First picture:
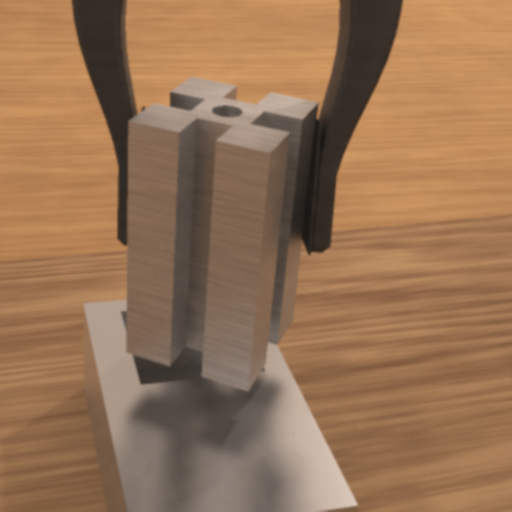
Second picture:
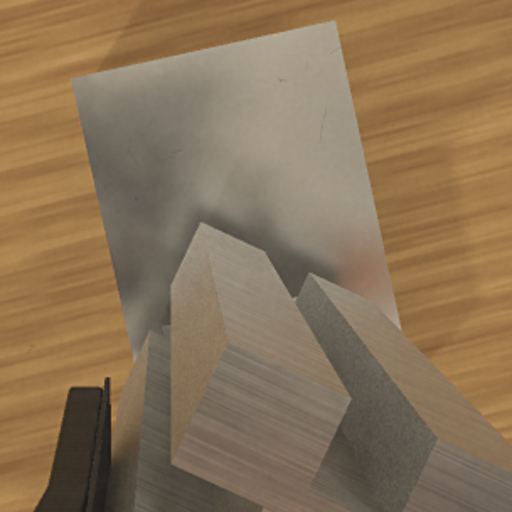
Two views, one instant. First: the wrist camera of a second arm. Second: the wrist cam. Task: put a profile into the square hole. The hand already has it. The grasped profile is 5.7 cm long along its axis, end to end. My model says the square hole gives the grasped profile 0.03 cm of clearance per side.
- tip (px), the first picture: [212, 336]
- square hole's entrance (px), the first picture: [190, 340]
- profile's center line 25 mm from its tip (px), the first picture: [218, 245]
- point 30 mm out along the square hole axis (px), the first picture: [196, 237]
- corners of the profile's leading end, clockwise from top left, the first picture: [182, 288], [292, 320], [248, 391], [126, 352]
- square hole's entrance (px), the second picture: [268, 394]
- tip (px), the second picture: [246, 347]
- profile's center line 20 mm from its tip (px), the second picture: [261, 398]
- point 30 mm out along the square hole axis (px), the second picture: [297, 485]
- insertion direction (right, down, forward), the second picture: [0.00, -0.03, 1.00]
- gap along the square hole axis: 10 mm
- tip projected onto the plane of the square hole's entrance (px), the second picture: [241, 328]
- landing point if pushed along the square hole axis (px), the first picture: [210, 368]

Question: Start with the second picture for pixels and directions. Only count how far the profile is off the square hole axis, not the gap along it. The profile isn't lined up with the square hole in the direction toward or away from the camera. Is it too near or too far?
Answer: Too near

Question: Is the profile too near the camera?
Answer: Yes

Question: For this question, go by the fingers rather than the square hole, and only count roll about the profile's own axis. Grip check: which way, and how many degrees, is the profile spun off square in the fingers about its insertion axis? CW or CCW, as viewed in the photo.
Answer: CW 24°
